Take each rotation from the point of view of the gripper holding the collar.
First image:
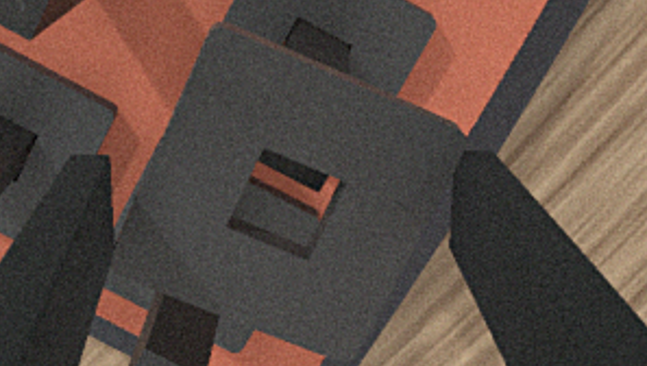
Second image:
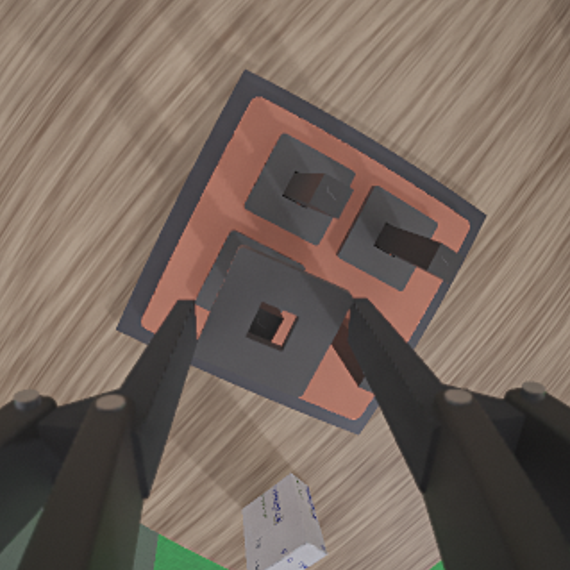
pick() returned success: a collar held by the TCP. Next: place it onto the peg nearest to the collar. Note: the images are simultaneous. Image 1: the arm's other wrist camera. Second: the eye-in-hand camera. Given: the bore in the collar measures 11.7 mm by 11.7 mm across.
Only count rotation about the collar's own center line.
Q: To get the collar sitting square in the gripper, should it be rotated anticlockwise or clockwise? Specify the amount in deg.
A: 24° anticlockwise
